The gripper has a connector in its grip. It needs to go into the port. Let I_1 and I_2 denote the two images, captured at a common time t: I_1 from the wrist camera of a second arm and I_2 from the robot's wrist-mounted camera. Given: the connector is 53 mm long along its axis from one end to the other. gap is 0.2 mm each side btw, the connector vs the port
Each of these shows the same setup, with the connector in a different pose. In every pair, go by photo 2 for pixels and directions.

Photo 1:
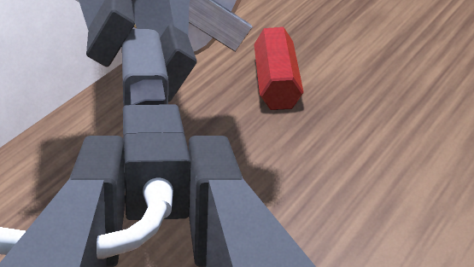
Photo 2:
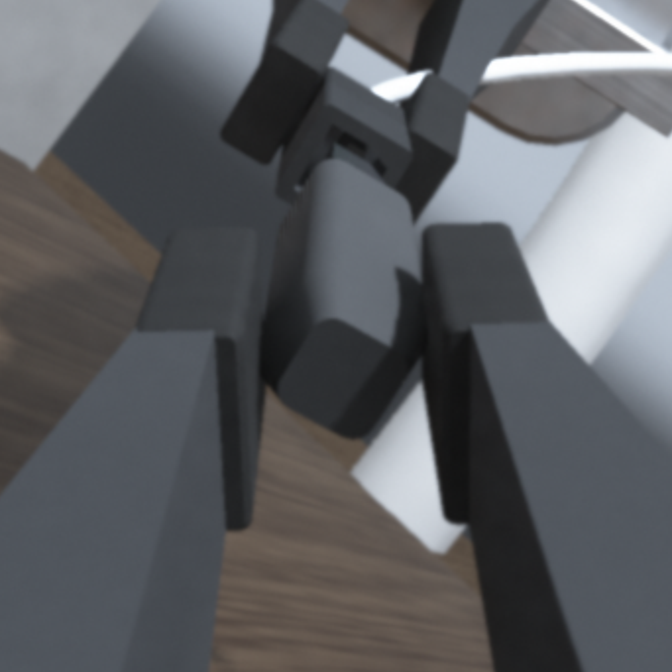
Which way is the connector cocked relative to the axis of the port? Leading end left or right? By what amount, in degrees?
0°
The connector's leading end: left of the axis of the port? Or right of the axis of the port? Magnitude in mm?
Right, 0.1 mm
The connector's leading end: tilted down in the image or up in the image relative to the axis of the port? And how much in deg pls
0°
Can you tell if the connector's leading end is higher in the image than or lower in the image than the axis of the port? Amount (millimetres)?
0.0 mm
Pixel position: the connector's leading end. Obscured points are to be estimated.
(344, 191)
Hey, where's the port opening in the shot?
(343, 174)
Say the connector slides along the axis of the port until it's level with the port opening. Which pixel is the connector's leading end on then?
(344, 174)
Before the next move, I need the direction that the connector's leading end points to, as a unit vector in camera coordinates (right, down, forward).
[-0.03, -0.36, 0.93]

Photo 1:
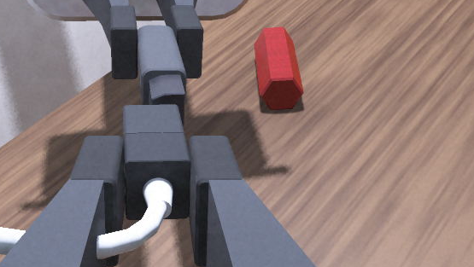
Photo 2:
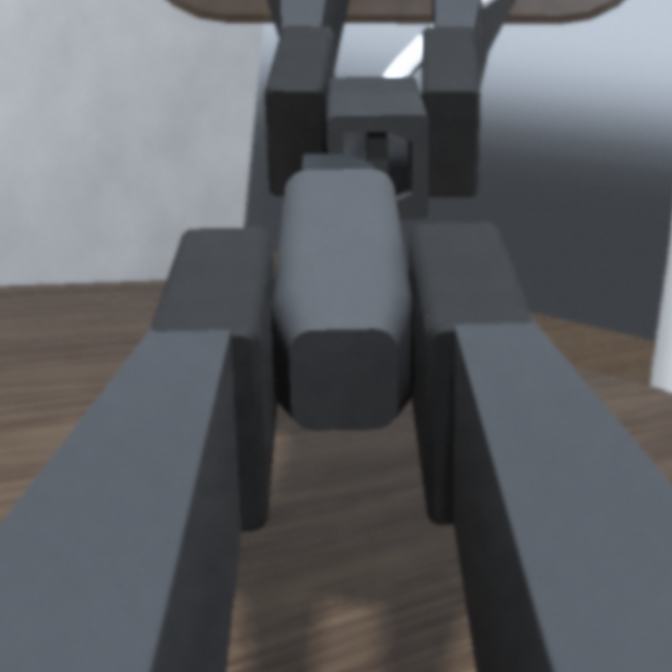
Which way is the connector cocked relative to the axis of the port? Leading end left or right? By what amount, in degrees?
0°
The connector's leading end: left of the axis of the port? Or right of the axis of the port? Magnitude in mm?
Left, 4.4 mm
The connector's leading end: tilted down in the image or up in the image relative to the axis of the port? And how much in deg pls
0°
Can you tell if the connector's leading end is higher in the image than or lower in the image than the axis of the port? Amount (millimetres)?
Higher, 0.1 mm
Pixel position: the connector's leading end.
(339, 190)
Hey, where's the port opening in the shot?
(378, 168)
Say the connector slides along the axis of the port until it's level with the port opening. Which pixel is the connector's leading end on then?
(339, 167)
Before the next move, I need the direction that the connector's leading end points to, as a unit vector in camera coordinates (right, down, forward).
[-0.04, -0.36, 0.93]
